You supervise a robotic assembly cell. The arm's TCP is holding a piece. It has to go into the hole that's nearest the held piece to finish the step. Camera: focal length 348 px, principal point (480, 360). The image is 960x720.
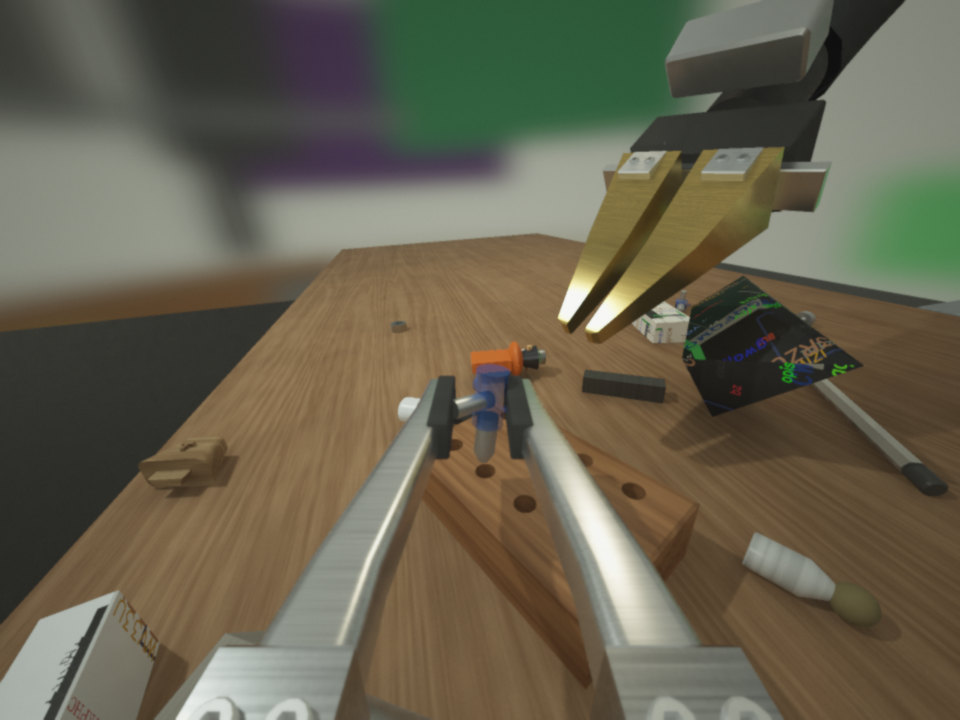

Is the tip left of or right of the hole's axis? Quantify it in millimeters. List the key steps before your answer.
Tip at (483, 460), hole at (485, 470)
Gap along the axis ≈ 12.4 mm
Pushed straight in, it lands at (484, 485)
Its miss has a component of 1.5 px left
Scale that way ≈ 2.53 px/mm
Offset = 1.5 / 2.53 = 0.6 mm
Answer: left, 0.6 mm
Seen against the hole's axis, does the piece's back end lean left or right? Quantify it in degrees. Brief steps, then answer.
Tip at (483, 460)
30 mm back along its center line: (491, 386)
If it were straight, that would be at (478, 389)
The difference has a component of 13.0 px right
At about 2.97 px/mm, that's 13.0 / 2.97 = 4.4 mm
Its back end leans asin(4.4 / 30) = 8° that way, so its tip points left
Answer: right, 8 degrees
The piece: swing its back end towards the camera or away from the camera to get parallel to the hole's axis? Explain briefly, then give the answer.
If it were straight, the piece would be seen about 49° from end-on
It's seen about 54° from end-on
Its back end leans 54 - 49 = 5° away from the camera, so its tip points towards the camera
Answer: towards
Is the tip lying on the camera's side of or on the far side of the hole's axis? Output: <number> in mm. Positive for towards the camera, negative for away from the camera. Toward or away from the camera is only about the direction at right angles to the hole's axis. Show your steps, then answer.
Tip at (483, 460), hole at (485, 470)
Gap along the axis ≈ 12.4 mm
Pushed straight in, it lands at (484, 485)
Its miss has a component of 14.3 px towards the camera
Scale that way ≈ 1.85 px/mm
Offset = 14.3 / 1.85 = 7.7 mm
Answer: 7.7
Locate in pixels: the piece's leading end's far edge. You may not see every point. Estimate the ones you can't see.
(482, 456)
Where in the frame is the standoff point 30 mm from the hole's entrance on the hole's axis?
(481, 408)
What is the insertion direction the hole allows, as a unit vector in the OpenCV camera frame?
[0.05, 0.90, 0.42]
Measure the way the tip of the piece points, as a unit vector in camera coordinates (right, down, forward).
[-0.09, 0.94, 0.34]
